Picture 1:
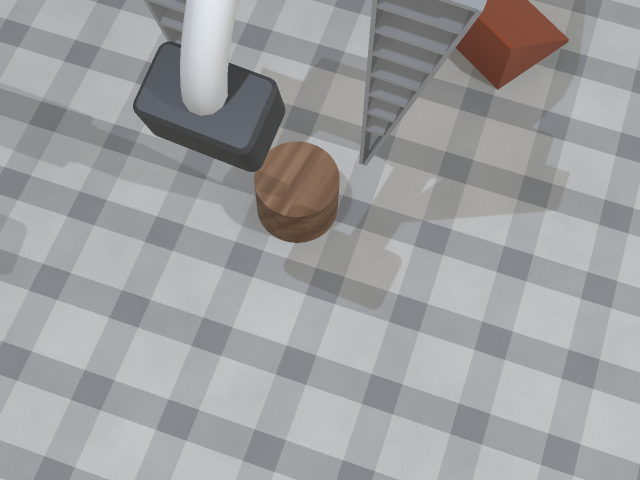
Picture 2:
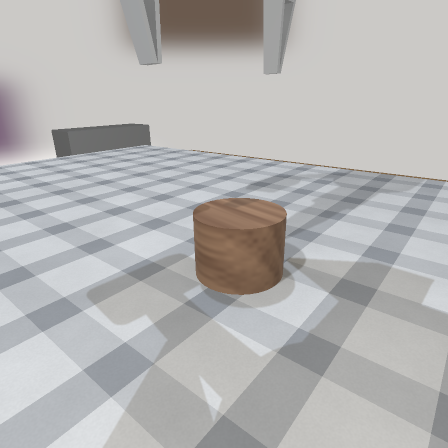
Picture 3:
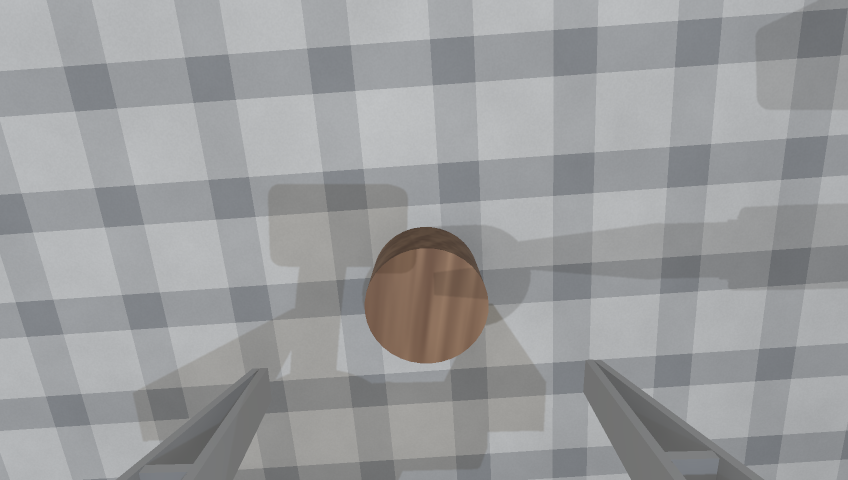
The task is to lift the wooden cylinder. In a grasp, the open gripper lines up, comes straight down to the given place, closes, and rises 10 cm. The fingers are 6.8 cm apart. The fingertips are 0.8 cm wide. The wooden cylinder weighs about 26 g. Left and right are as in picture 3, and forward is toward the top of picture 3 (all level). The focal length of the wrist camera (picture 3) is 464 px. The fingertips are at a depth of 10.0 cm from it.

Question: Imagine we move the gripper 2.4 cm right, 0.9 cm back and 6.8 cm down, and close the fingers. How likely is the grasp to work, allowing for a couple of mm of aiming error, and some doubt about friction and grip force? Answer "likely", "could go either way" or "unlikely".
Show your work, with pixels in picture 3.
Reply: Open fingertips: (395, 302) and (583, 297)
Their height above the table: 2.2 cm
Way in: a finger hits the wooden cylinder at (394, 321).
Answer: unlikely

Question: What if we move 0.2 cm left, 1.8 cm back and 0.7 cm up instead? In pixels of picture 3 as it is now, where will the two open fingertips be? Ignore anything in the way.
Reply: (258, 479) and (579, 471)

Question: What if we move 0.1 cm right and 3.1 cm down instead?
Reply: (307, 322) and (550, 316)

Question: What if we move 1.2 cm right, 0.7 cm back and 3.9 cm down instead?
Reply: (353, 331) and (579, 325)

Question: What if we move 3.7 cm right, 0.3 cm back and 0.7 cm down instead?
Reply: (439, 375) and (730, 368)

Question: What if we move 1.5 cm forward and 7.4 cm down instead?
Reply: (330, 232) and (518, 227)

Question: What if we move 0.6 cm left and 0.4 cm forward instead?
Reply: (238, 368) and (556, 360)
